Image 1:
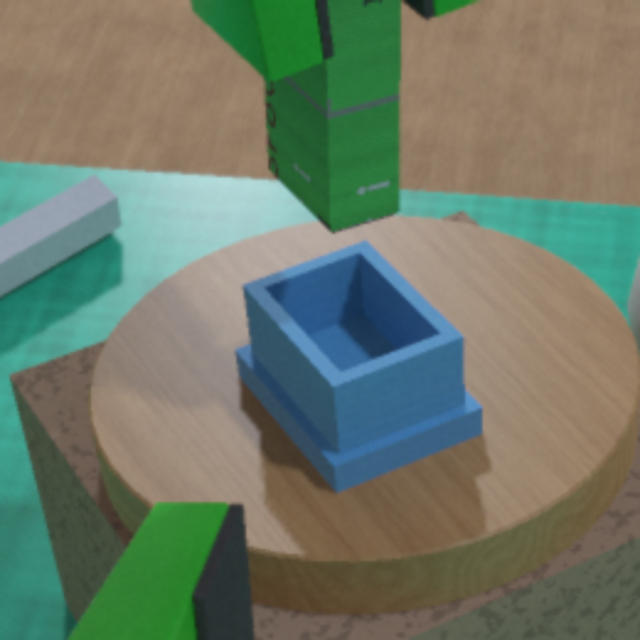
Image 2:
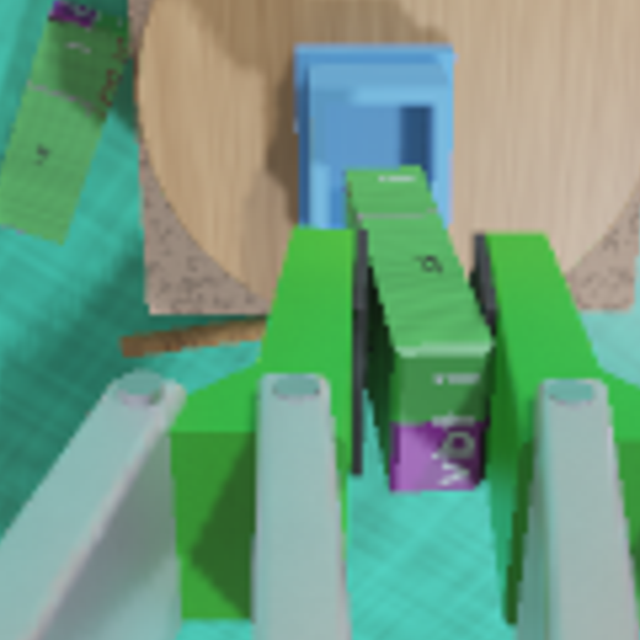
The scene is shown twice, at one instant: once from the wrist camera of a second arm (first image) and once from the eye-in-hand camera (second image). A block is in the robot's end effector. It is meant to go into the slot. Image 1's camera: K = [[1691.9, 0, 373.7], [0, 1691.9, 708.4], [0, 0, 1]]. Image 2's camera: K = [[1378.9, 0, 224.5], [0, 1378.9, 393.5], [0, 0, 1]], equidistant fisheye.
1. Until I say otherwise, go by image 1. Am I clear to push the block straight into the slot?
Not yet. Swing the block's back end 3.1 degrees left, pivoting on its leading end. Then slide it straight in.
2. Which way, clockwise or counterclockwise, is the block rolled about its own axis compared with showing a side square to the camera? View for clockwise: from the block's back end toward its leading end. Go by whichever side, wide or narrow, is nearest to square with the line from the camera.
counterclockwise
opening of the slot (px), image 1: (350, 310)
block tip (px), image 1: (333, 196)
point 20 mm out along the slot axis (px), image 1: (341, 193)
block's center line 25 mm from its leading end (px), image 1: (329, 25)
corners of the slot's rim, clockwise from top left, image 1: (263, 287), (359, 252), (441, 333), (340, 372)
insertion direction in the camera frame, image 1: [0.06, 0.66, 0.75]
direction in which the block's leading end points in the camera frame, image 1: [0.00, 0.68, 0.73]
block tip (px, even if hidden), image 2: (380, 226)
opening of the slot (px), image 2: (380, 178)
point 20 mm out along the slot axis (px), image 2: (389, 229)
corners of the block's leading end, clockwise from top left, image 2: (349, 171), (413, 169), (410, 279), (349, 281)
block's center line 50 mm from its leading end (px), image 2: (434, 401)
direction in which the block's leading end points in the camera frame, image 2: [-0.02, -0.51, 0.86]
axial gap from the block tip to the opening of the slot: 0.0198 m
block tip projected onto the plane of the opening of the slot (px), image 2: (372, 177)
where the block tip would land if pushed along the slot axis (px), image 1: (342, 311)
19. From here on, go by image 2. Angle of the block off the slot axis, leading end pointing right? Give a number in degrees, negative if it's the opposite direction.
-3.4
